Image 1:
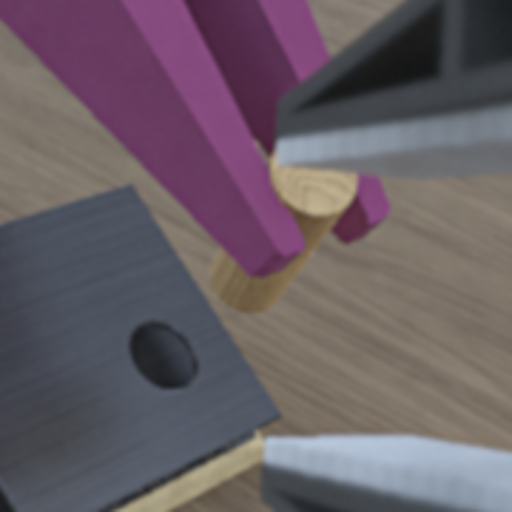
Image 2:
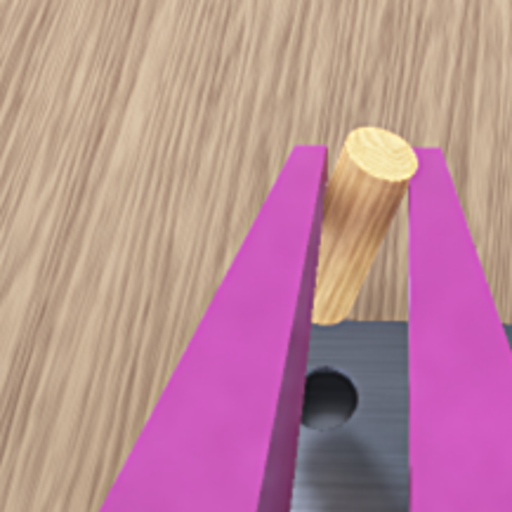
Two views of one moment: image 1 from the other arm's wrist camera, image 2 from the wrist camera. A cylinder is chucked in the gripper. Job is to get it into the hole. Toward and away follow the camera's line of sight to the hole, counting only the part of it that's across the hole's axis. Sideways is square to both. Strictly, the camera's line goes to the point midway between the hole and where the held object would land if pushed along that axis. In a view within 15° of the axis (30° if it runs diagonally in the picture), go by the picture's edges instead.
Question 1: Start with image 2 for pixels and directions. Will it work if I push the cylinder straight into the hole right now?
No. Swing the cylinder's back end 19° to the left and 4° away from the viewer, pivoting on its leading end. Then push it straight in.
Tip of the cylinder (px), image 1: (246, 277)
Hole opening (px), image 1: (164, 355)
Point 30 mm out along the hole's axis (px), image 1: (239, 282)
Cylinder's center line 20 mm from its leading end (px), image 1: (276, 232)
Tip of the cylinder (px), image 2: (319, 295)
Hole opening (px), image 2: (323, 396)
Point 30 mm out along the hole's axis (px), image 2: (319, 304)
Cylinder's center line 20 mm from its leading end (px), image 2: (347, 230)
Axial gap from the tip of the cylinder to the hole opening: 0.032 m
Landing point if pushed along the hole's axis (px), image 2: (324, 395)
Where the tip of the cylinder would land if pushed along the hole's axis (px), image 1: (165, 357)
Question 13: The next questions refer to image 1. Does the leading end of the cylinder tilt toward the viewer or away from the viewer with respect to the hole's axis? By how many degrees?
18° away
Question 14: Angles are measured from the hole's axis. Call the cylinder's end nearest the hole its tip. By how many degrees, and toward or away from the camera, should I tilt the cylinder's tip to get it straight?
18 degrees, toward the camera.
